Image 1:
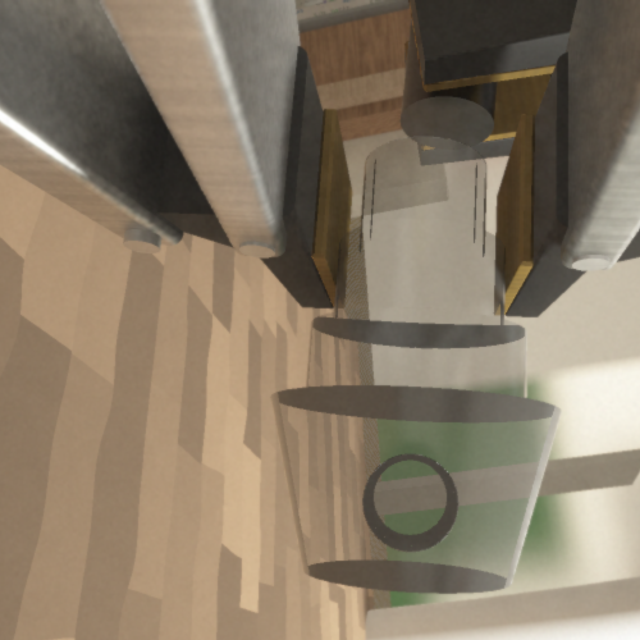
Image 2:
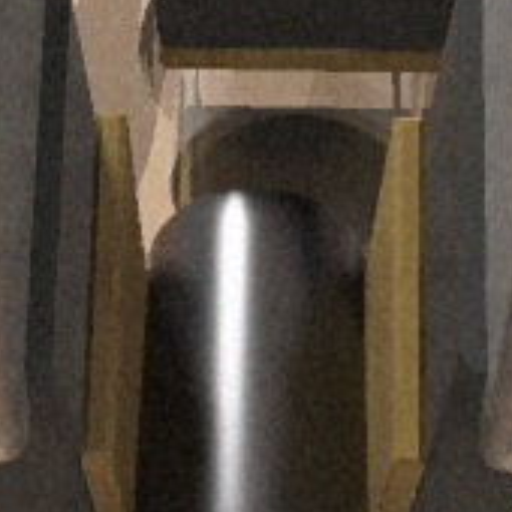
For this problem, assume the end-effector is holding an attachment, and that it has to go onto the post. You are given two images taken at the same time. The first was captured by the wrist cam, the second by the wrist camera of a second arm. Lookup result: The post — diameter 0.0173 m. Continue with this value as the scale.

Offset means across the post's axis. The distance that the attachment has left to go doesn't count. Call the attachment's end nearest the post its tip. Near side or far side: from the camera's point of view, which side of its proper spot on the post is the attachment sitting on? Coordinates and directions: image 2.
Far side
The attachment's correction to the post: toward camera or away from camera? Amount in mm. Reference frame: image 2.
Toward camera, 3.1 mm.
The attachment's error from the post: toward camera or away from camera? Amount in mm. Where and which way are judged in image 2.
Away from camera, 3.1 mm.
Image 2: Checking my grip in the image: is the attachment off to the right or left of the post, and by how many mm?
Right, 3.2 mm
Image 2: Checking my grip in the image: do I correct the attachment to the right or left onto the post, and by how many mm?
Left, 3.2 mm
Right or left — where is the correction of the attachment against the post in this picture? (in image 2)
Left
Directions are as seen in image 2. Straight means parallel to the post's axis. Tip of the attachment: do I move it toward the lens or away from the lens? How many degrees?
Toward the lens, 3°
